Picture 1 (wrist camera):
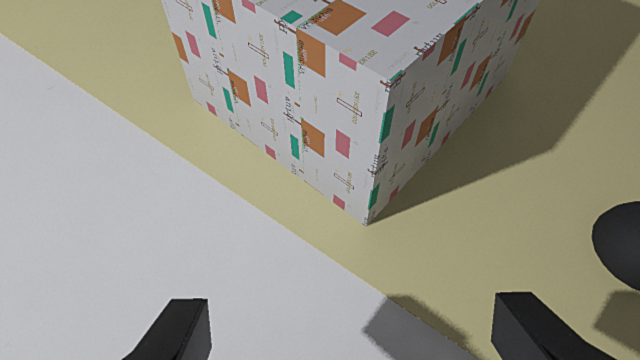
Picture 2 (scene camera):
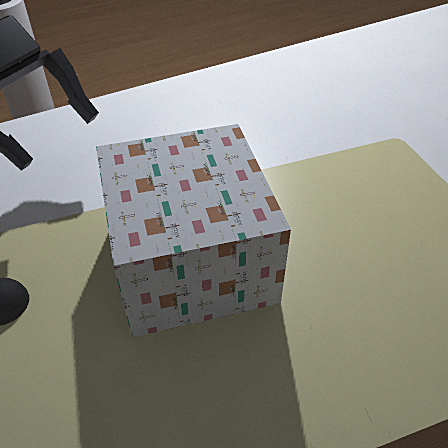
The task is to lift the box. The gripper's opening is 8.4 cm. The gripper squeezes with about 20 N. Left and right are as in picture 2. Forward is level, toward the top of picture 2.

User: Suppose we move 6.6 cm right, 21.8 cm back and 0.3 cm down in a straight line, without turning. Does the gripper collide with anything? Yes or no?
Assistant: Yes
